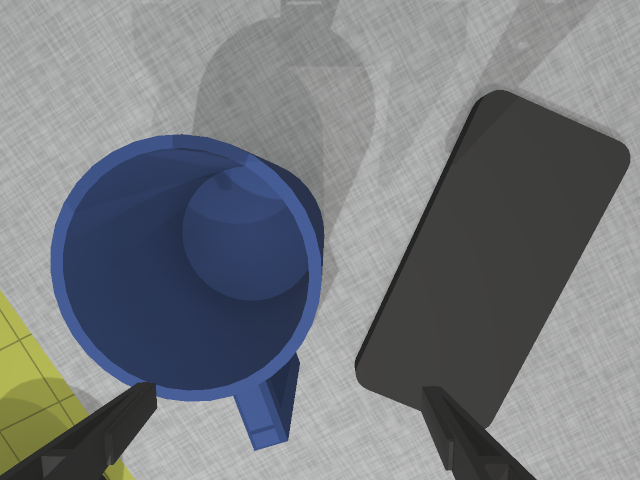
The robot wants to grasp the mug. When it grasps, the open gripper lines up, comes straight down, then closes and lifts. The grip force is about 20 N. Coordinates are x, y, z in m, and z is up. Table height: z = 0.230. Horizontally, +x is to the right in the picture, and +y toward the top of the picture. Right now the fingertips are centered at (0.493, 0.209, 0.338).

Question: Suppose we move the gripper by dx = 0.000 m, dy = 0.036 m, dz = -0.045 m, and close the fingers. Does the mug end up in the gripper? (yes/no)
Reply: yes

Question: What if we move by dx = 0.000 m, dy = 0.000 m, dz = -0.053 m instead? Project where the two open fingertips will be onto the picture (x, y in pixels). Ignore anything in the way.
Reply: (220, 317) and (385, 319)

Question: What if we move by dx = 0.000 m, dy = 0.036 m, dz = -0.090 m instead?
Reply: (240, 214) and (375, 215)

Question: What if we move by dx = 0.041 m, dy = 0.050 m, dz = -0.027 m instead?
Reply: (331, 181) and (550, 181)

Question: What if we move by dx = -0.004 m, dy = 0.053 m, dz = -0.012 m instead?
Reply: (148, 170) and (398, 171)

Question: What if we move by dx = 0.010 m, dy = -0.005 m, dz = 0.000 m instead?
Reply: (201, 414) and (465, 417)

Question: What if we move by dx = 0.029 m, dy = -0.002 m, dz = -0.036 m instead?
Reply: (292, 340) and (481, 342)

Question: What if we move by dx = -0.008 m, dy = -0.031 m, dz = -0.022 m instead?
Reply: (170, 448) and (373, 451)

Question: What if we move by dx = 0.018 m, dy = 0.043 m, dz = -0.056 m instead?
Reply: (266, 202) and (435, 203)
